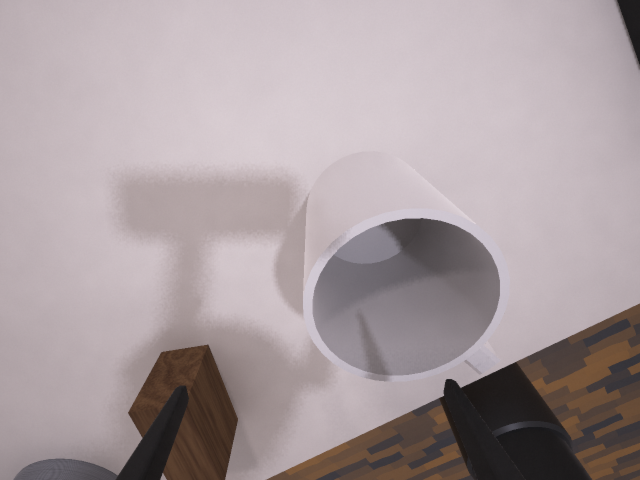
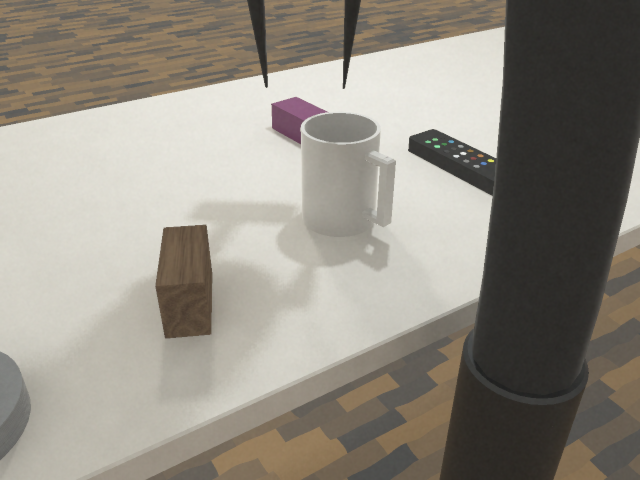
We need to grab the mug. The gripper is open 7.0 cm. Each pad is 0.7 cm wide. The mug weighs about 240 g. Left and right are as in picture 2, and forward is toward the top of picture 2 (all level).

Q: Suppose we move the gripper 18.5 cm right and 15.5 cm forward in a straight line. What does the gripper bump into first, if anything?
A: Nothing
